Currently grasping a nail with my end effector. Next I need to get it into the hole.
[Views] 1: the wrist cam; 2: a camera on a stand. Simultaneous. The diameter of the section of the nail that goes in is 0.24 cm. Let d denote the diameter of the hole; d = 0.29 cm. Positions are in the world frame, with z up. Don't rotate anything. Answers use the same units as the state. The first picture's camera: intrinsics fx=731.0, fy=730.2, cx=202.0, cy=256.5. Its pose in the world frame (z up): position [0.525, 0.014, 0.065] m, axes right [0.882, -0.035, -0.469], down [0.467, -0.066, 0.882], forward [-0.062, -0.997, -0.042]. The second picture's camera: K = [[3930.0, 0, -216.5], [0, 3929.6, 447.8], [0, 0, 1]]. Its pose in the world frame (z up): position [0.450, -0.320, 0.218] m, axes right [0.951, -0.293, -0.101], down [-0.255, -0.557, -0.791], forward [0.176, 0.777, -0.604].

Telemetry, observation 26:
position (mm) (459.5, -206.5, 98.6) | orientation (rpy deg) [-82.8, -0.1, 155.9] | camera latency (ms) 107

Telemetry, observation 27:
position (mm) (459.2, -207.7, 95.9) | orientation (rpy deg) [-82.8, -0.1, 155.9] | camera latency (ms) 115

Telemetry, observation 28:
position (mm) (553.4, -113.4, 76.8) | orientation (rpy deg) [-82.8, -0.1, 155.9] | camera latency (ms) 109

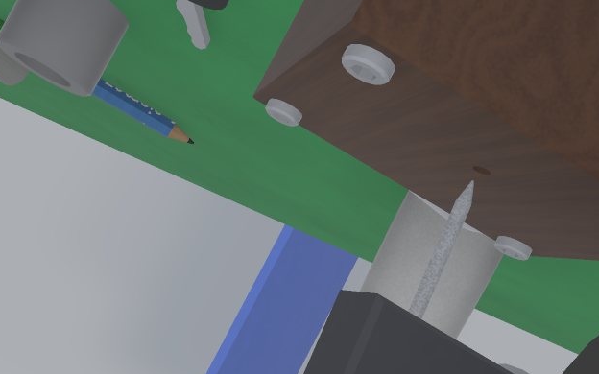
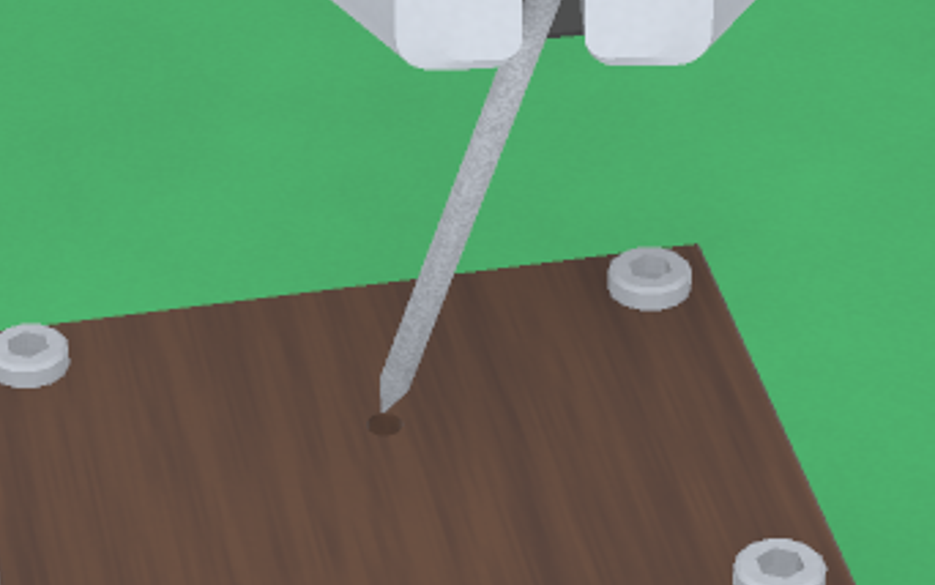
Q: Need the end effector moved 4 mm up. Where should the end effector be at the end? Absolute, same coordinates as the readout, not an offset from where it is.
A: (553.4, -113.4, 80.8)

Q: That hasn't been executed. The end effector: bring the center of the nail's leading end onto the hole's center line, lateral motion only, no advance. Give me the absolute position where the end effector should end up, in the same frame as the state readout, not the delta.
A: (553.7, -112.8, 76.8)
